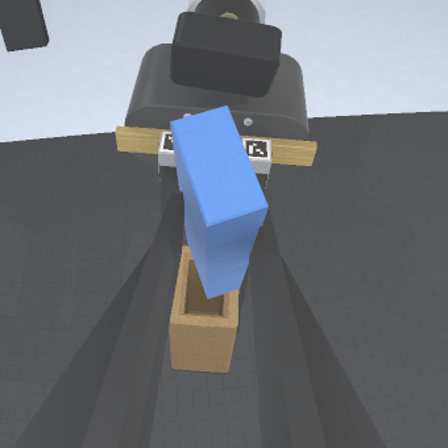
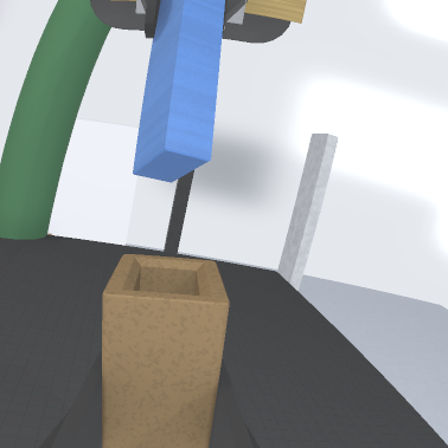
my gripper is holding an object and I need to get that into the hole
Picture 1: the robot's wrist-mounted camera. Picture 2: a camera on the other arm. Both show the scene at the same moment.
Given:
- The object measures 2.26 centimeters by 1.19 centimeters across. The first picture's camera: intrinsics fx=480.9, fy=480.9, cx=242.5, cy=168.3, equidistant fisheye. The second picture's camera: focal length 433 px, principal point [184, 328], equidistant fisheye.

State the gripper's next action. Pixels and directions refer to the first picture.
Swing the object's tail end 21° farther from the camera, pivoting on its leading end. Roll it 23° clockwise, as seen from its tail end. Shift the object 2.2 mm left and 7.7 mm farther from the camera. Then guide it straight in.

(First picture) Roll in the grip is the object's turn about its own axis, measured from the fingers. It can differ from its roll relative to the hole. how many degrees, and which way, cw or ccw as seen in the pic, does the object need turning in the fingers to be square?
22° cw

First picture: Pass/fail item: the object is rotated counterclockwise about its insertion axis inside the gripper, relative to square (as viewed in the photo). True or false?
True

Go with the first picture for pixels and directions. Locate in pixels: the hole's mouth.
[205, 284]

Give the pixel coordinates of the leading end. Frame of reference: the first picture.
[212, 264]

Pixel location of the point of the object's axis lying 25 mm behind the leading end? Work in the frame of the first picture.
[213, 246]

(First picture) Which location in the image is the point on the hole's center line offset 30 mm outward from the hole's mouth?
[208, 240]

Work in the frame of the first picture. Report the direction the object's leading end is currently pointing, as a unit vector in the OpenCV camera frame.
[-0.07, 0.41, 0.91]

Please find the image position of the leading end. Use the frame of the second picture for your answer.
[168, 168]

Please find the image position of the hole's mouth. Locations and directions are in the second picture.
[168, 274]

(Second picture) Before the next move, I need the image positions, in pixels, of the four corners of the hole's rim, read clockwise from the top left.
[141, 259], [196, 263], [201, 293], [131, 287]

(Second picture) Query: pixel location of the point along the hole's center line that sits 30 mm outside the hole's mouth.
[178, 153]

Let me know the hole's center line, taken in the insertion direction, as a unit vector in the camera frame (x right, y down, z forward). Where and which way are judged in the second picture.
[-0.09, 0.92, 0.39]

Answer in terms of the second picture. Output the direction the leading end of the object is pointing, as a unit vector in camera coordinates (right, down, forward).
[-0.10, 0.99, 0.02]

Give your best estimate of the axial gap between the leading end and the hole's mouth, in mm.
26.1

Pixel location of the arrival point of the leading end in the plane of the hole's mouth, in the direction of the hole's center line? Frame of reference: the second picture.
[160, 265]

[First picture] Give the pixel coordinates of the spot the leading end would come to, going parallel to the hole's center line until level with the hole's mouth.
[209, 300]

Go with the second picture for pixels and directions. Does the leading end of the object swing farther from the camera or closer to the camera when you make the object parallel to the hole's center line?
farther

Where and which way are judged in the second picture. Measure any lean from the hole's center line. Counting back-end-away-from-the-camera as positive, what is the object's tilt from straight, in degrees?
21 degrees
